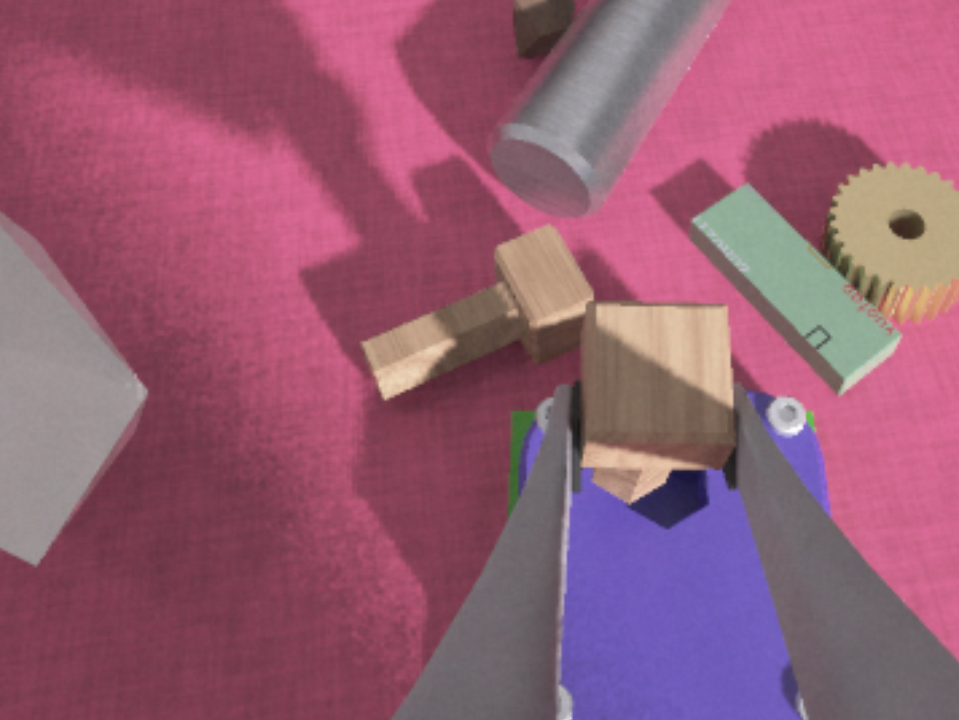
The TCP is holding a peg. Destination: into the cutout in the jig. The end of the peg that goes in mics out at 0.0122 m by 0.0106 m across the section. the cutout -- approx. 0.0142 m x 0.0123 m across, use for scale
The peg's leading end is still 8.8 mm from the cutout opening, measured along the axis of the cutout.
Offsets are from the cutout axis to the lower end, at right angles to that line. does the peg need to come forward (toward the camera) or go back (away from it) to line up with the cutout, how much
back, 1 mm
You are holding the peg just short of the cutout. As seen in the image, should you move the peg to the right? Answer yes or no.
Yes
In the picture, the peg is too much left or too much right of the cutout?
Too much left
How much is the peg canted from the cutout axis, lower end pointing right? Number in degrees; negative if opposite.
-4
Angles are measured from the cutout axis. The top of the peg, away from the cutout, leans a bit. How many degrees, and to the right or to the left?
4° to the right
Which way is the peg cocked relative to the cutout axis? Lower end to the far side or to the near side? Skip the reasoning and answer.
Far side
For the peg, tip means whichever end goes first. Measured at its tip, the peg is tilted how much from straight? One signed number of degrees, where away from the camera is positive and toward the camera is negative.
+6°
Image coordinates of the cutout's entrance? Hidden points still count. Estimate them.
x=665, y=480
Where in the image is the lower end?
x=628, y=460
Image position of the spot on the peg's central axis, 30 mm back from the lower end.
x=651, y=394
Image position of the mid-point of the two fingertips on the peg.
x=649, y=413
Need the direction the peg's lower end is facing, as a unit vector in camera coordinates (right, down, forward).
[-0.08, 0.53, 0.84]
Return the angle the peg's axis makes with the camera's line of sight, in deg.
16°
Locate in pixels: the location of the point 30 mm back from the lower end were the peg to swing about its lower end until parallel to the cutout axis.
x=637, y=367
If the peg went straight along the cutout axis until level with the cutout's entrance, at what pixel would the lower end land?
x=625, y=483
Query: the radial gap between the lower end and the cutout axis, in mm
6 mm
